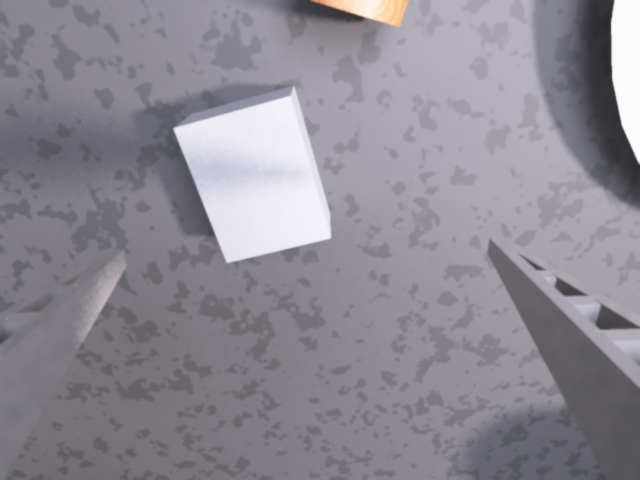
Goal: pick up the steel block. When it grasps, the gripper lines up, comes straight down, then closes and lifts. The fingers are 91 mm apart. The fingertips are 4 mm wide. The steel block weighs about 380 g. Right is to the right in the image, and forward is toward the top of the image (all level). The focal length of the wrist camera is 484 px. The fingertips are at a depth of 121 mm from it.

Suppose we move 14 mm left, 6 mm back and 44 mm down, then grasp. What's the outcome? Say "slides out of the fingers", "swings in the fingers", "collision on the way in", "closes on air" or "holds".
closes on air

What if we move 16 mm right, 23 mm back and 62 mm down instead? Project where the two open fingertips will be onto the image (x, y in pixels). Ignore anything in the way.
[234, 236] and [470, 228]

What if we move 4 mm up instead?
[119, 264] and [493, 253]

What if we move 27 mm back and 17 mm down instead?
[160, 308] and [457, 299]
